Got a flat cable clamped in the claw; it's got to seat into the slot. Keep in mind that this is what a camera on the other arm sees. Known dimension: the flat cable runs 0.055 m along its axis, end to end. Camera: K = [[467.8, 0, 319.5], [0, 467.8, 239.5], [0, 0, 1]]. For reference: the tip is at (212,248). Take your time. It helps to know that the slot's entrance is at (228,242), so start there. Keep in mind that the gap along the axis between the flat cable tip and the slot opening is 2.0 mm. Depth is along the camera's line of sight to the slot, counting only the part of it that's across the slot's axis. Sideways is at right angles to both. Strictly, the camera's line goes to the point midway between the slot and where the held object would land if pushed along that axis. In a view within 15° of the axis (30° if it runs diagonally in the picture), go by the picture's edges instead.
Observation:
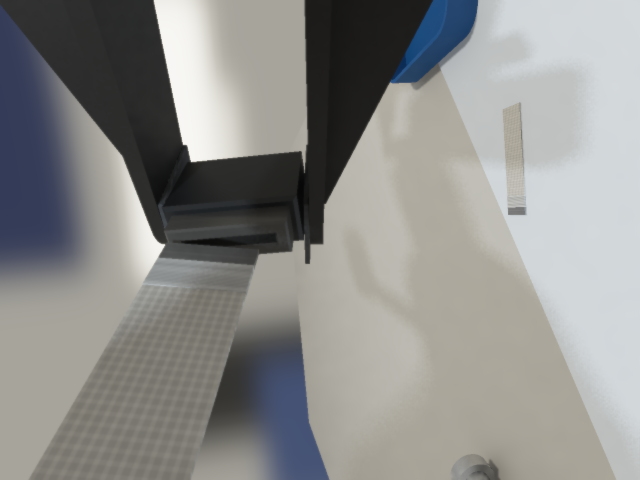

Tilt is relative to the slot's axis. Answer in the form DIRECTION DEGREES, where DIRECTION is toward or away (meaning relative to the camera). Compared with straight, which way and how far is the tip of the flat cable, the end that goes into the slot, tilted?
toward 2
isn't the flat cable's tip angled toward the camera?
yes
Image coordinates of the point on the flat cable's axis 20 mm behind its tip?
(170,343)
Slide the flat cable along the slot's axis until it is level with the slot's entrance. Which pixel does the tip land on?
(215,240)
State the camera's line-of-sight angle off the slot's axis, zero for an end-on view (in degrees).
37 degrees
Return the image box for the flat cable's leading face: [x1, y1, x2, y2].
[166, 242, 258, 254]
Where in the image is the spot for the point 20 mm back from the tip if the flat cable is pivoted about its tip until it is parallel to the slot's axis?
(179,342)
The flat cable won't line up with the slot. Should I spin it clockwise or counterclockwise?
Spin it 9° counterclockwise.
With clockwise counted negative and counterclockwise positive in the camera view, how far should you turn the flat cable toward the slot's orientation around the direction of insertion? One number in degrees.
+9°
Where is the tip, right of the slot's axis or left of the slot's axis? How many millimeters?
left, 2.1 mm
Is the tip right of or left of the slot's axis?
left
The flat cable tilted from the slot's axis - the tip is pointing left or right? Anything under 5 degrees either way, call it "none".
none
